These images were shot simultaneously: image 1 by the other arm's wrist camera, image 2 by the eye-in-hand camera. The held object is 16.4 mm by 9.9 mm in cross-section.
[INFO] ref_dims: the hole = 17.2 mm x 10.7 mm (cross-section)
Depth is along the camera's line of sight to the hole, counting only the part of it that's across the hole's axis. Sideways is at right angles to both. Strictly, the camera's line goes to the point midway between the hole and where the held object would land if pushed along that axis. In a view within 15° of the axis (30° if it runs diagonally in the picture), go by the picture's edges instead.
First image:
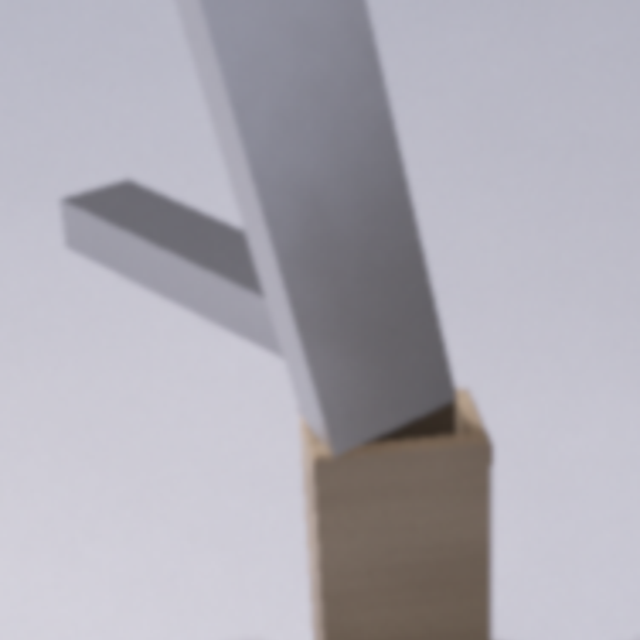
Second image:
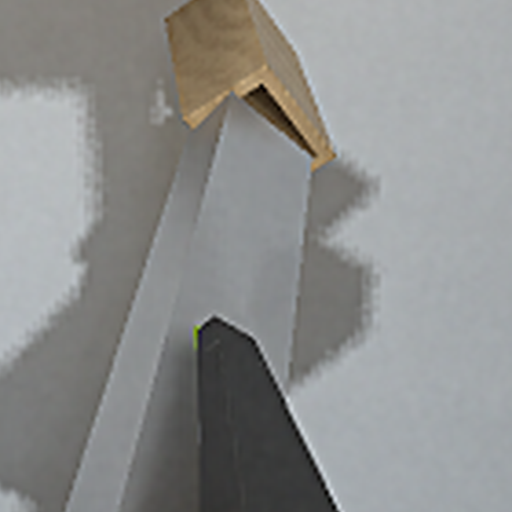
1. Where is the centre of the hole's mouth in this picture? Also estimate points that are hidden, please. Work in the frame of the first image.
(393, 421)
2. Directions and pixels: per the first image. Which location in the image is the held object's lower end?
(378, 408)
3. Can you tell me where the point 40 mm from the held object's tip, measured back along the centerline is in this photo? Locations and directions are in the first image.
(296, 99)
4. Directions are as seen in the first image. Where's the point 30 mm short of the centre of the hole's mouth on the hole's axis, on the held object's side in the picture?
(385, 174)
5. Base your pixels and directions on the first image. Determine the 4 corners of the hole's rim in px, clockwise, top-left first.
(317, 409), (455, 395), (471, 433), (328, 448)
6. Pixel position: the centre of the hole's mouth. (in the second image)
(260, 139)
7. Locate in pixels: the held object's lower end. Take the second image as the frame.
(249, 145)
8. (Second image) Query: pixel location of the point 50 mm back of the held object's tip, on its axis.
(206, 344)
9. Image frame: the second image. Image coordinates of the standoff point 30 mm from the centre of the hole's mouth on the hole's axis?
(295, 258)
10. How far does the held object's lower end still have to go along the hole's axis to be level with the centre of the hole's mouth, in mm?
3 mm
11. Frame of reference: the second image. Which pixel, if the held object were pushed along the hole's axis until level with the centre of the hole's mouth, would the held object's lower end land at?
(247, 136)
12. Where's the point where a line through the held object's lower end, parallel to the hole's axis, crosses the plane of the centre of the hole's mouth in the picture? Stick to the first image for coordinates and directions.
(379, 427)
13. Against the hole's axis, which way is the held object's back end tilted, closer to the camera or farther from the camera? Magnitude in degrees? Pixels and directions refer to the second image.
Closer, 8.8 degrees
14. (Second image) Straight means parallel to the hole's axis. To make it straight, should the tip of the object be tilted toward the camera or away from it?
The tip should be tilted 8.8° toward the camera.
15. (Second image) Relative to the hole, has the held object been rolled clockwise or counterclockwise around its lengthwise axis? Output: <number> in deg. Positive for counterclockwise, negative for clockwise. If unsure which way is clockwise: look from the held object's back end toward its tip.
+15.2
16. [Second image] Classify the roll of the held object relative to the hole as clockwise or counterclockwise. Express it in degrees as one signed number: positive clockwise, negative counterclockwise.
-15.2
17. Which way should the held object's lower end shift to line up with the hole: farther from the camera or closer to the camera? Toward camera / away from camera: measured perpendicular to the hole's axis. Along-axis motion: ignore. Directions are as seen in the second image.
Farther
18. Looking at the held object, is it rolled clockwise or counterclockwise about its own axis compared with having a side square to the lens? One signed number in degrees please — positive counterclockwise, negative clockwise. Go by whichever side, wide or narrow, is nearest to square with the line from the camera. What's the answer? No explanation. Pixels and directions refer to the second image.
-33.0
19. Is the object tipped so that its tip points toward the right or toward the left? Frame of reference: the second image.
Its tip points toward the right.
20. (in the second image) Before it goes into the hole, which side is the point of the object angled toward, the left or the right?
It's angled toward the right.
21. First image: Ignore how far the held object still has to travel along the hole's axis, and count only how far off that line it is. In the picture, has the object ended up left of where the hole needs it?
Yes
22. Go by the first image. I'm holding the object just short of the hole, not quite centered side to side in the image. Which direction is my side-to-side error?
Leftward.
